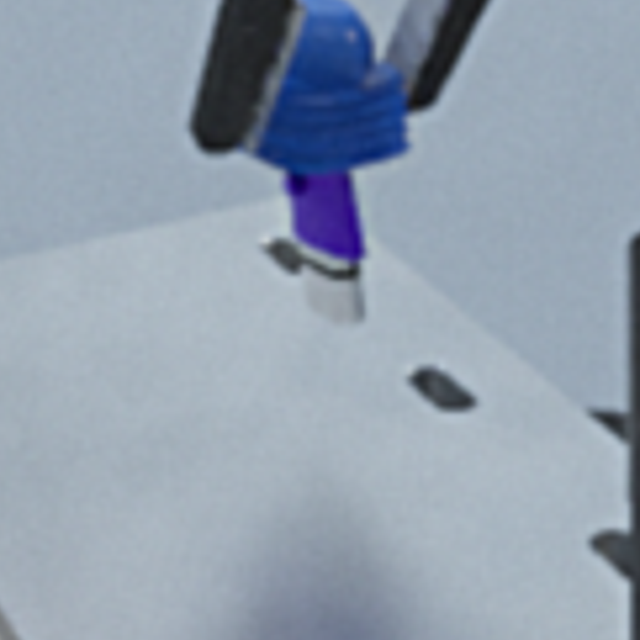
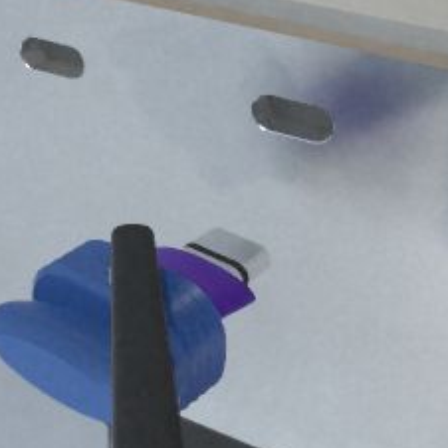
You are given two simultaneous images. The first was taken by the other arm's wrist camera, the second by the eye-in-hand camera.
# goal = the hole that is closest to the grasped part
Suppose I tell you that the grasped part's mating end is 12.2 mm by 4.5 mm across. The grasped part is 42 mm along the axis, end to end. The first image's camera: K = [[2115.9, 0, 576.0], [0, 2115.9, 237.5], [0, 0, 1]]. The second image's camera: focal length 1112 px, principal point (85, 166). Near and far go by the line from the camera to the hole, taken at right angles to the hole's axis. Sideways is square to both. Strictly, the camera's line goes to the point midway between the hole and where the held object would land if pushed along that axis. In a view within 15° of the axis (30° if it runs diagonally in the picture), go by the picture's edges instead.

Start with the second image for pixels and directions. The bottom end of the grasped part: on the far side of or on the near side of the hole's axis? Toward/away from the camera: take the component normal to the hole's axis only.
Far side
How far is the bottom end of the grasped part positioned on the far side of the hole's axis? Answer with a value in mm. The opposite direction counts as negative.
+13
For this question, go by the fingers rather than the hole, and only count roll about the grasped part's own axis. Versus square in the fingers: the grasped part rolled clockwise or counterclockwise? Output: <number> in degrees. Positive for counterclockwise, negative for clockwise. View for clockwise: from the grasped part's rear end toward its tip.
0
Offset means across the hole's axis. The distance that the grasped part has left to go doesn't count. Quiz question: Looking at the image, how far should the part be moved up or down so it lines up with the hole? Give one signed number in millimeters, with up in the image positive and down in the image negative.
+9 mm
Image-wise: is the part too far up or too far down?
Too far down
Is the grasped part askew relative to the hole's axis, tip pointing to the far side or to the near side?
Near side
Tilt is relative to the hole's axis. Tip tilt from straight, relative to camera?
6° toward the camera.
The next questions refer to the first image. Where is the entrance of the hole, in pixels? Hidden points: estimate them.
(441, 388)
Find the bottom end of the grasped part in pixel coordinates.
(335, 312)
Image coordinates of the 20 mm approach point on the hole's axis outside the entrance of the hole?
(441, 260)
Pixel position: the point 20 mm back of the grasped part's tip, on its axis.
(320, 168)
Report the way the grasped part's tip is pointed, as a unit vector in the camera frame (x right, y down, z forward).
[0.06, 0.94, 0.33]
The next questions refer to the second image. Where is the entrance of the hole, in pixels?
(291, 118)
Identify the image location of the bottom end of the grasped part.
(240, 248)
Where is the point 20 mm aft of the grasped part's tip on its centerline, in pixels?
(160, 303)
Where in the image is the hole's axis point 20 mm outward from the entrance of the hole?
(236, 167)
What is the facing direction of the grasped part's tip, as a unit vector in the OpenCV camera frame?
[0.67, -0.35, 0.65]
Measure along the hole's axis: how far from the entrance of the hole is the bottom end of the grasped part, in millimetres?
16 mm
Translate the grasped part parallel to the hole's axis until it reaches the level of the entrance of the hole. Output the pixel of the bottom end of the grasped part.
(283, 205)
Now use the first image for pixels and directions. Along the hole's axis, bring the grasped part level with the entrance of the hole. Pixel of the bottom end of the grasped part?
(338, 418)
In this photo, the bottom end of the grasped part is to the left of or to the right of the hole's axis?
Left
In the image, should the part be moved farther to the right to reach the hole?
Yes
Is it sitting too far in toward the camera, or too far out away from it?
Too far in toward the camera
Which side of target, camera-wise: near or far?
Near.
